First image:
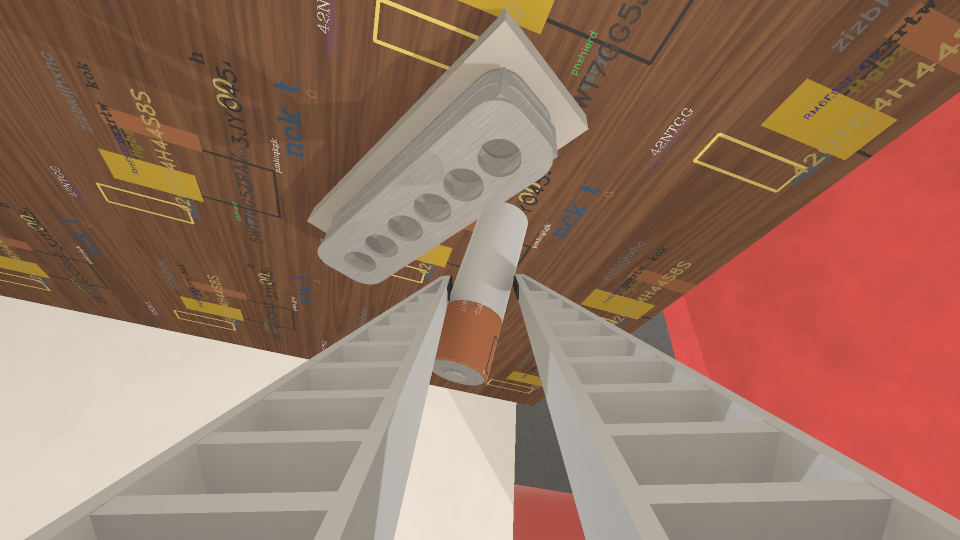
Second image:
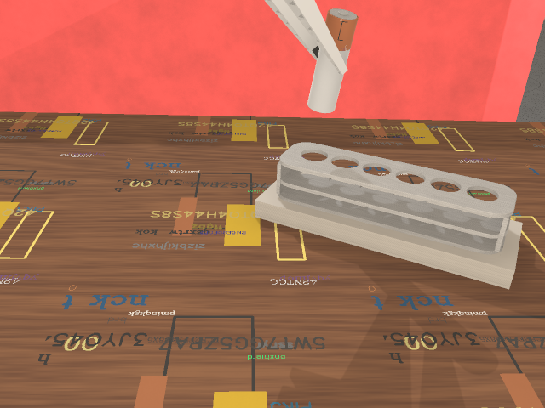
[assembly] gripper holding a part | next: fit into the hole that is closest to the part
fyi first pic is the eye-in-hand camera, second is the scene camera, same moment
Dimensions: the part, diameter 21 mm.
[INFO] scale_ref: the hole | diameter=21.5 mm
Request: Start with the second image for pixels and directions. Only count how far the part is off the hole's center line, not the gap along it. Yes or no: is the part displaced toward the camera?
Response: No

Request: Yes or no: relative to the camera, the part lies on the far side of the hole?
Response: Yes

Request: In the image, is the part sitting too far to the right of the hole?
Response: Yes

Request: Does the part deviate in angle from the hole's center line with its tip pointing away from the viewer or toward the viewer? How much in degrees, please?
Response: 7° away

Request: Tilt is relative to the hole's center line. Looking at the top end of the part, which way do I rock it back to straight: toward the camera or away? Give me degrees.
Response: Away from the camera, 7°

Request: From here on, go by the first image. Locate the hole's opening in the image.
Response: [499, 158]

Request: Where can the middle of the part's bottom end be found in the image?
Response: [503, 219]

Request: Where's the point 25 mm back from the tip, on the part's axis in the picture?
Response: [489, 264]

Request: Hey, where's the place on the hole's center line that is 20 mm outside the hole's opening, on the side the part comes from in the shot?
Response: [497, 184]

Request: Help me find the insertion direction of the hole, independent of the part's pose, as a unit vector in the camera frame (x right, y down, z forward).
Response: [0.09, -0.77, 0.63]

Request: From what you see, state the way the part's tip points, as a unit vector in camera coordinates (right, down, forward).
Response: [0.26, -0.79, 0.56]

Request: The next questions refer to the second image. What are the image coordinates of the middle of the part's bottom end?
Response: [321, 106]

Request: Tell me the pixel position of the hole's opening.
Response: [314, 155]

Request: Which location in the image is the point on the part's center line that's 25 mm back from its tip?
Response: [328, 75]

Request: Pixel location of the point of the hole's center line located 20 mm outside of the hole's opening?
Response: [316, 130]

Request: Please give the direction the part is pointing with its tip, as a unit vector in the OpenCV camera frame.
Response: [-0.16, 0.78, 0.61]

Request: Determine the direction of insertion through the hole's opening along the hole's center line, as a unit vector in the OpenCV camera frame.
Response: [-0.04, 0.87, 0.50]

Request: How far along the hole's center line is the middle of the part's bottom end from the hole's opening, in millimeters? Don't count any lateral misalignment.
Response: 37 mm

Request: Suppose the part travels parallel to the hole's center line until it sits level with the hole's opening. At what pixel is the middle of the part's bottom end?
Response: [317, 152]

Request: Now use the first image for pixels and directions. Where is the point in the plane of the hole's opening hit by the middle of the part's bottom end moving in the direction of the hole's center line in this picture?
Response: [507, 166]

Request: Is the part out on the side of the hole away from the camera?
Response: Yes
